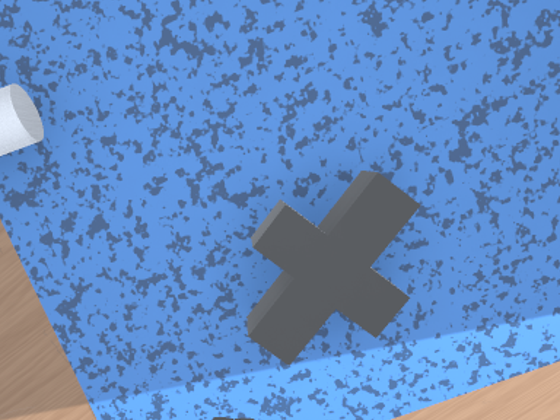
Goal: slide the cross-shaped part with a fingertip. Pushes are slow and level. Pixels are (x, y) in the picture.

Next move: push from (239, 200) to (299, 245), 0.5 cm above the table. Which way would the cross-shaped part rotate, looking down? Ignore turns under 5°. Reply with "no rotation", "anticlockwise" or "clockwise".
no rotation
